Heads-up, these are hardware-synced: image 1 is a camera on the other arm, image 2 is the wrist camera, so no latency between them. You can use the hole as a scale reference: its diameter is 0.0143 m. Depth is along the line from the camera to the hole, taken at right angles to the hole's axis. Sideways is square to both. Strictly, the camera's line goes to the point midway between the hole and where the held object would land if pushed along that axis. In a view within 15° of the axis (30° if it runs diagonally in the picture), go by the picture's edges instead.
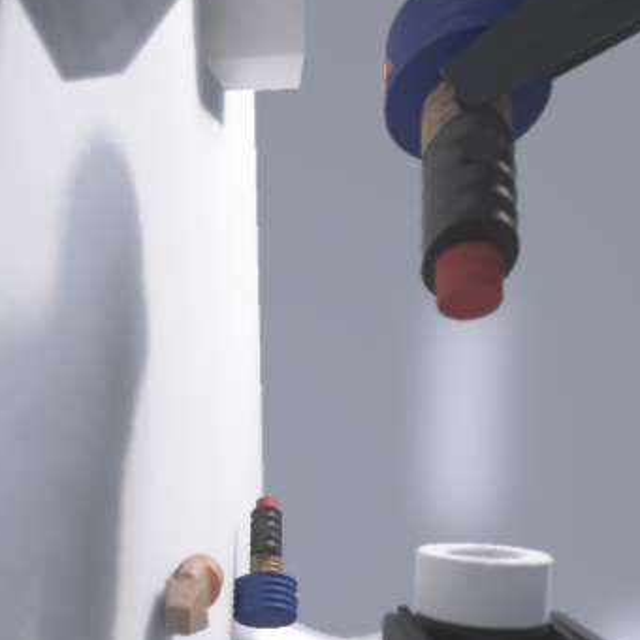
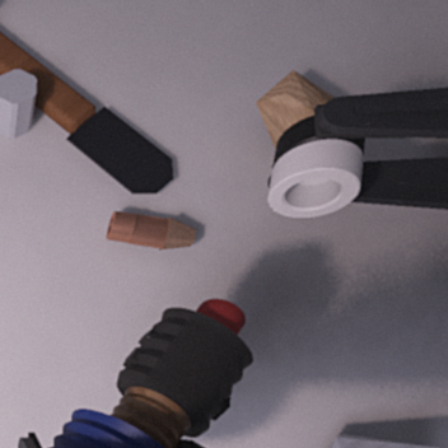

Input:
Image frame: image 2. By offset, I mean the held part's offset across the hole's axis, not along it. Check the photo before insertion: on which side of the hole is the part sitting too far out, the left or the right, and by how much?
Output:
The left, 18.5 mm
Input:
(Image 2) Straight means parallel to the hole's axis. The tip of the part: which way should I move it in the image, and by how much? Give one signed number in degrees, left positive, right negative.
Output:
18°
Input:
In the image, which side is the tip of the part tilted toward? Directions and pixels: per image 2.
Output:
Right
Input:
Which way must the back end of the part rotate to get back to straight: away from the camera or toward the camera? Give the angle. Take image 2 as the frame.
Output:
Away from the camera, 12°
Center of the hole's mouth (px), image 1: (482, 552)
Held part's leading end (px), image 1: (469, 303)
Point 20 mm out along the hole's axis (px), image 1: (487, 444)
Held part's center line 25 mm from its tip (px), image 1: (467, 205)
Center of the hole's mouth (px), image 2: (311, 195)
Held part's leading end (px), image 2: (222, 313)
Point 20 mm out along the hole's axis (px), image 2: (304, 247)
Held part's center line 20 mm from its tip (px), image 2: (188, 362)
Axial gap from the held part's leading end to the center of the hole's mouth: 49.7 mm
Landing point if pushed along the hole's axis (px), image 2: (245, 180)
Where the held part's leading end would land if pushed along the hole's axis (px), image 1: (458, 538)
